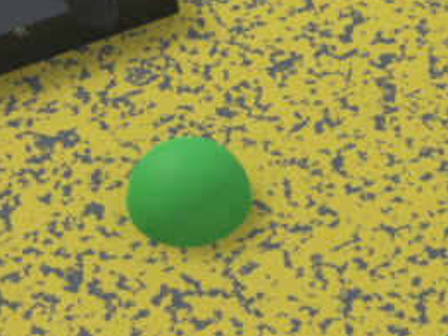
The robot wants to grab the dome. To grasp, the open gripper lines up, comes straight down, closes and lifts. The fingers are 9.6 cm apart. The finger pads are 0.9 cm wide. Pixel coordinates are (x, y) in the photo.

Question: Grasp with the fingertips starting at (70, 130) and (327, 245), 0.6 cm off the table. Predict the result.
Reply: It's held firmly, and lifts cleanly.
